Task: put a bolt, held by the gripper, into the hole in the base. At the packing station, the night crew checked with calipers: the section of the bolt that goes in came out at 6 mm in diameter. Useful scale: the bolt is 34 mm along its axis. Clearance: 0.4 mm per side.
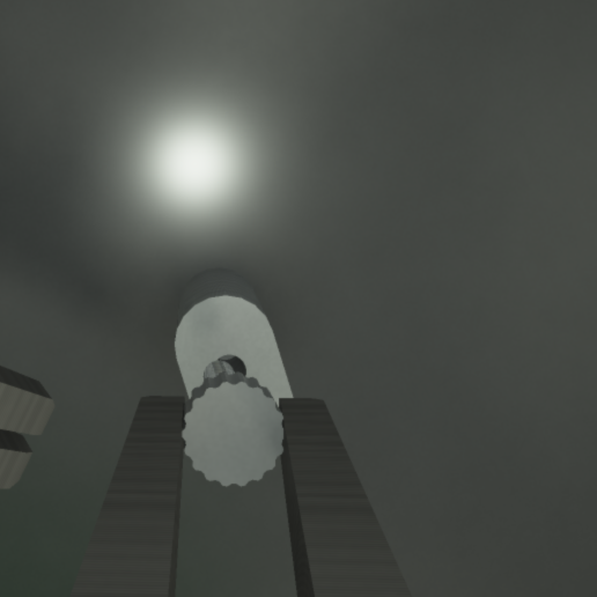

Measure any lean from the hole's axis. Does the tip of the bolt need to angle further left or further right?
Further right

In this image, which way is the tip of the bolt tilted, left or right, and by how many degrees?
Left, 2 degrees

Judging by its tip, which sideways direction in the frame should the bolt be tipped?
Right

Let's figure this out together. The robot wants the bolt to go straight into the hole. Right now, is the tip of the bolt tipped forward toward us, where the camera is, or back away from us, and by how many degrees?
Back away from us, 4 degrees.

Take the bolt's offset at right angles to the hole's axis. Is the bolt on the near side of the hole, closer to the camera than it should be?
Yes

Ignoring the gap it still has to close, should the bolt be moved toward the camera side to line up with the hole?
No

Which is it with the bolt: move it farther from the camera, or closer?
Move it farther from the camera, 1 mm.

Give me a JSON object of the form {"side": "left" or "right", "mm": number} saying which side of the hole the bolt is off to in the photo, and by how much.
{"side": "left", "mm": 2}

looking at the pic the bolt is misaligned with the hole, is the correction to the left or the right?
to the right

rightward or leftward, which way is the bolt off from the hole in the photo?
leftward
